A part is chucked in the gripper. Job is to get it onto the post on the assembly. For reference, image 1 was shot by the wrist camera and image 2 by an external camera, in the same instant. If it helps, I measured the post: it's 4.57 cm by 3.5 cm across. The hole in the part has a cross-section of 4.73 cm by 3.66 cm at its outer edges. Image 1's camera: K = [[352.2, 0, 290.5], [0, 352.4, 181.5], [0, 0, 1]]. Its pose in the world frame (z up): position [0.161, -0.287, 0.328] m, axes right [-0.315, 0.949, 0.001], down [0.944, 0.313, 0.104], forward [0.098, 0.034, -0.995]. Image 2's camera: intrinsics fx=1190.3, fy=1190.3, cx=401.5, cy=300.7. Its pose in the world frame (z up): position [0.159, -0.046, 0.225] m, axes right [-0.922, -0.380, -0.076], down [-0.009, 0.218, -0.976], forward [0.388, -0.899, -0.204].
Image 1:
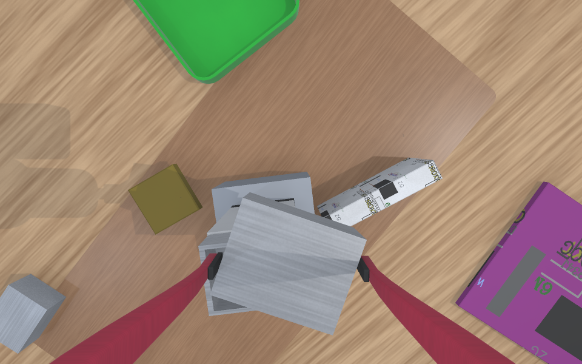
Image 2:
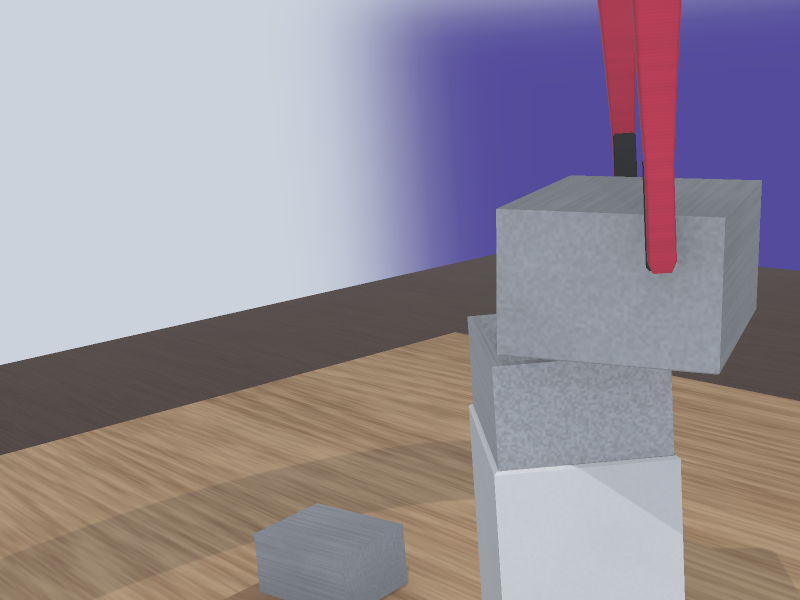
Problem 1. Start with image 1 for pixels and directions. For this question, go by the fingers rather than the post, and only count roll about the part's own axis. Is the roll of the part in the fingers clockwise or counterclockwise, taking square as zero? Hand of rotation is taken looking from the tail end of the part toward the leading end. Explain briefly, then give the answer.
Across its leading end, its midline runs from [236, 232] to [339, 267]
Square in the fingers, that would run from [233, 249] to [342, 250]
So it's rolled about 18° clockwise
Final answer: clockwise
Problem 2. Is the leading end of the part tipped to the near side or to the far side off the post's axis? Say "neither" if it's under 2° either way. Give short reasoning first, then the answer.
Leading end at [287, 250]
20 mm back along its center line: [288, 262]
If it were straight, that would be at [287, 264]
The difference has a component of 2.7 px to the near side
At about 2.38 px/mm, that's 2.7 / 2.38 = 1.1 mm
Its tail end leans asin(1.1 / 20) = 3° that way, so its leading end points to the far side
Final answer: far side
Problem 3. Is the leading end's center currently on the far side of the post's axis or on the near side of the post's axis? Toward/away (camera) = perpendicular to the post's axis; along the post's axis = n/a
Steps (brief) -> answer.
Image 1: leading end at [287, 250], post at [250, 275]
Image 2: leading end at [634, 331], post at [560, 332]
Let g be the gap along the axis, d the offset away from image 1's camera, and s the offset to the right in image 1
s ≈ 15.1 mm
In image 1 it looks -15.7 mm out along the axis: 0.37 g + 0.92 d - 0.11 s = -15.7
In image 2 it looks -0.5 mm out along the axis: 0.97 g + 0.03 d - 0.24 s = -0.5
Solving: g = 3.7 mm, d = -16.8 mm
Final answer: near side
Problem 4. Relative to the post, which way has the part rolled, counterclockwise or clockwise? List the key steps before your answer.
Across its leading end, its midline runs from [236, 232] to [339, 267]
Matched to the post, that would run from [233, 257] to [341, 243]
So it's rolled about 26° clockwise
Final answer: clockwise
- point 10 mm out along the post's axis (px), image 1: [248, 284]
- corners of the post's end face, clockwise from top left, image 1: [198, 246], [293, 234], [302, 305], [208, 316]
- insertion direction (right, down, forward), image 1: [0.00, -0.10, 0.99]
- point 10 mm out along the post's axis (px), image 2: [558, 286]
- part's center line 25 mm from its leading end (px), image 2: [637, 205]
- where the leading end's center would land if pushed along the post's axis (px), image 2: [635, 349]
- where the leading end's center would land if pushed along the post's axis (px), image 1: [287, 248]
